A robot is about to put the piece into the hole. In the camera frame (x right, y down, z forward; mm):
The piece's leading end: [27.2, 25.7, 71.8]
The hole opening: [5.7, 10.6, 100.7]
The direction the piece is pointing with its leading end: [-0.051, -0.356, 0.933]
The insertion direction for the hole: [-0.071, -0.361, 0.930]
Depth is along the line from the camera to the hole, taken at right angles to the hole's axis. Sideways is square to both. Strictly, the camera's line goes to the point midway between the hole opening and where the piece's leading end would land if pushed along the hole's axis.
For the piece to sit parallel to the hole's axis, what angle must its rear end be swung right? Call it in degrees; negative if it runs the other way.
0.9
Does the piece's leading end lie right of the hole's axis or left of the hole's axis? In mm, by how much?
15.9 mm right
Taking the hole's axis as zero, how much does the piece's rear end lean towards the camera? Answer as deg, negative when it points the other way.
0.8
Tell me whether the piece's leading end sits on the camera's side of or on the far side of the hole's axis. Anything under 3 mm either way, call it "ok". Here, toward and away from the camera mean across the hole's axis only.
Far side
